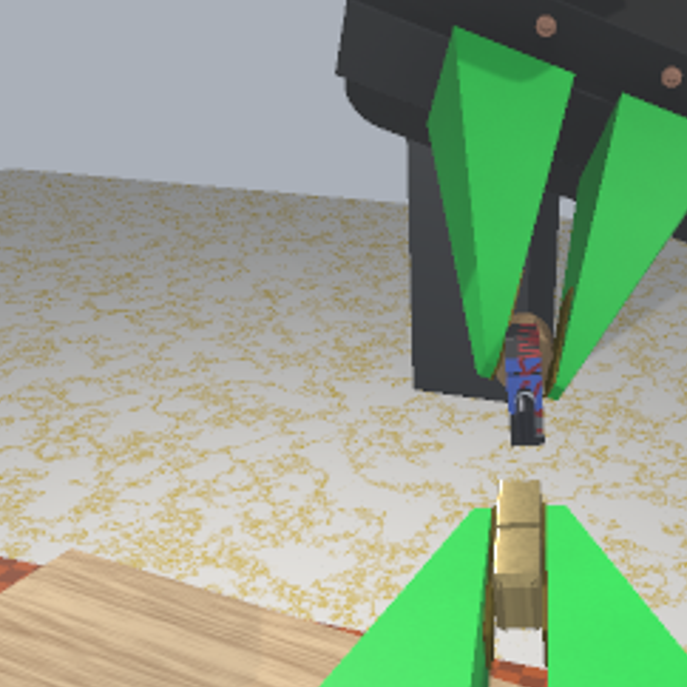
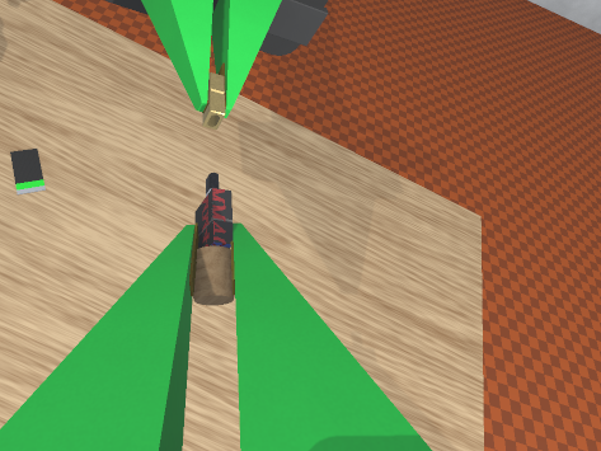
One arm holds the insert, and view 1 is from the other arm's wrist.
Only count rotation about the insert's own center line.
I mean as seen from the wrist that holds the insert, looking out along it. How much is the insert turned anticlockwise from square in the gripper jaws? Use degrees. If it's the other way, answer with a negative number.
-23

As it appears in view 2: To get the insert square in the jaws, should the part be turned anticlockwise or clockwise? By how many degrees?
anticlockwise, 23°

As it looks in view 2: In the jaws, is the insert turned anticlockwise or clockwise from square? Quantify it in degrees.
clockwise, 23°

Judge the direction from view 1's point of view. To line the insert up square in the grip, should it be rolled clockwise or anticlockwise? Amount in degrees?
clockwise, 23°
